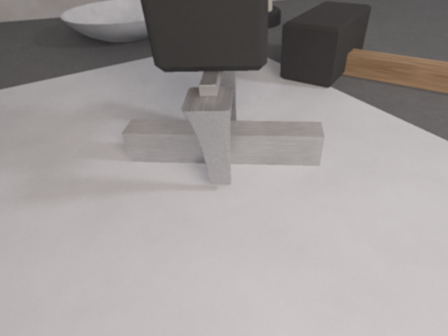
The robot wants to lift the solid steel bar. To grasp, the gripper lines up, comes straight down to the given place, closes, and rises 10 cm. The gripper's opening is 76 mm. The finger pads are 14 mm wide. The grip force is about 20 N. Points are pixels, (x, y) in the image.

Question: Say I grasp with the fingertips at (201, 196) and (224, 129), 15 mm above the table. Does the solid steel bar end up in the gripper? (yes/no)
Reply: yes
